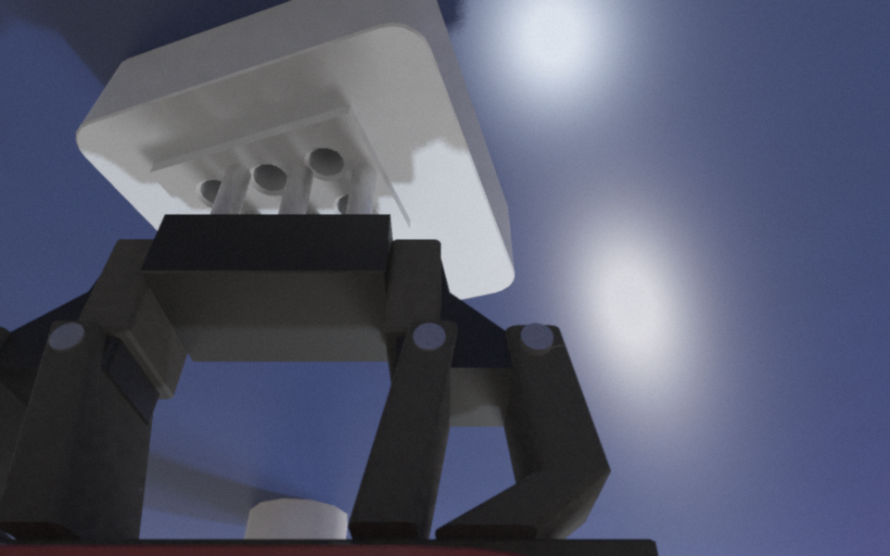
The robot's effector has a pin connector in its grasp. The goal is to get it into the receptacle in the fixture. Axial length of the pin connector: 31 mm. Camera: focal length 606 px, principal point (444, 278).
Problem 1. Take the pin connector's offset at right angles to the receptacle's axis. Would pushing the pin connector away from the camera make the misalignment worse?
No
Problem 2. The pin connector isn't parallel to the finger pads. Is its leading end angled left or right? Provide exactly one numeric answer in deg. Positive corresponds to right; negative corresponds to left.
0.0
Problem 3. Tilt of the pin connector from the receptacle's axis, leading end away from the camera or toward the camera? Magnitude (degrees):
0.0 degrees
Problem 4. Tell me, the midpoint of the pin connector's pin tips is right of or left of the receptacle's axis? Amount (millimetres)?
right, 4 mm
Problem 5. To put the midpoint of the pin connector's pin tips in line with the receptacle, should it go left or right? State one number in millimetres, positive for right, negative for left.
-4
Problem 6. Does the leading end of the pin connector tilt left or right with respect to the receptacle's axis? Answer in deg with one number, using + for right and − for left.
0.0
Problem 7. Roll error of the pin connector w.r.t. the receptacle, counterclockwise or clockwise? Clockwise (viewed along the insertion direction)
clockwise
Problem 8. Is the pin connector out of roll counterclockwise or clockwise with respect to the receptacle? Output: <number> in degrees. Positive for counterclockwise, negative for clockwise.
-18.5
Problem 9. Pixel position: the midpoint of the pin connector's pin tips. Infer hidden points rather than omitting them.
(307, 197)
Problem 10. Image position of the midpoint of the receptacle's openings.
(285, 202)
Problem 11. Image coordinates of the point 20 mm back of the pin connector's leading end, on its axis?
(290, 273)
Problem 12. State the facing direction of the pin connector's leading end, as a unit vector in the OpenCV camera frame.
[0.00, -0.76, 0.65]
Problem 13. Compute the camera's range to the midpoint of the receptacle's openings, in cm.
12.7 cm
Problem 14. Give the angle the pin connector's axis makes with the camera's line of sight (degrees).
43.4 degrees
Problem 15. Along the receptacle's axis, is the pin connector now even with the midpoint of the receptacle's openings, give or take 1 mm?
yes
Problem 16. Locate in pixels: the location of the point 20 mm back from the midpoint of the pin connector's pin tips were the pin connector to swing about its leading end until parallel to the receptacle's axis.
(290, 273)
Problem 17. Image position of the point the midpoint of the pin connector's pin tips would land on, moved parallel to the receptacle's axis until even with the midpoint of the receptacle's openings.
(307, 197)
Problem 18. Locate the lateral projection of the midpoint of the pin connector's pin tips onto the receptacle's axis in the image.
(285, 202)
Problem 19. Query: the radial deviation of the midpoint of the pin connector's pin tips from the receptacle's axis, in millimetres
5 mm
